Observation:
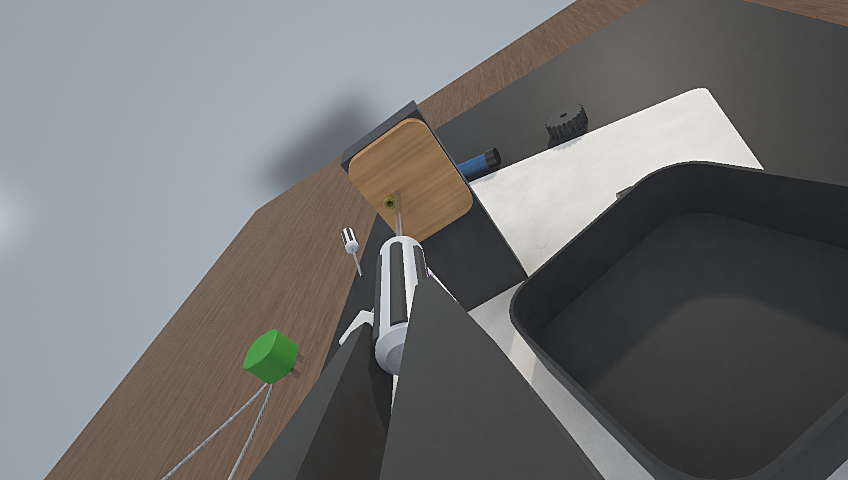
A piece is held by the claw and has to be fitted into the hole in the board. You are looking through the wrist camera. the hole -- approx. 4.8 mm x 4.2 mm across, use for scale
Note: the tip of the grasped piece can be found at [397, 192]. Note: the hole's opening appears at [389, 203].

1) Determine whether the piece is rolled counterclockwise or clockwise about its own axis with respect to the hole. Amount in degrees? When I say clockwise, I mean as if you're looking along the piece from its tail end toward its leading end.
Hard to tell from this view: probably between 31° clockwise and 10° counterclockwise. A closer look or another angle would help.
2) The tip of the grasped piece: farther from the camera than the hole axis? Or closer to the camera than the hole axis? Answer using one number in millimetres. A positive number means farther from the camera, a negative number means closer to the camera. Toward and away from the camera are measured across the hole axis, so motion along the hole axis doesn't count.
-8.3
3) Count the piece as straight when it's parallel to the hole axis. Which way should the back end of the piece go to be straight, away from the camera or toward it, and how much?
Away from the camera, 5 degrees.
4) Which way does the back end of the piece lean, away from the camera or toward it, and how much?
Toward the camera, 5 degrees.
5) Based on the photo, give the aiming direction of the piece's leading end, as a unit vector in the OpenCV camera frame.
[-0.09, -0.45, 0.89]
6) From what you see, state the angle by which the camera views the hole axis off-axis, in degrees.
26°
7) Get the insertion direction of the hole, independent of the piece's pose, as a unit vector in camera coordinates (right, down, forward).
[-0.10, -0.53, 0.84]
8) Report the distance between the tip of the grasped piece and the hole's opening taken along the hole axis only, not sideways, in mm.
1.6 mm
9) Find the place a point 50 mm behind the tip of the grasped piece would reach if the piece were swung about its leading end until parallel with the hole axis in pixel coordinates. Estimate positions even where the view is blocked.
[401, 231]
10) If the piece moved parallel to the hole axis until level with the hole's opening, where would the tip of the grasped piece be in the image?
[397, 191]
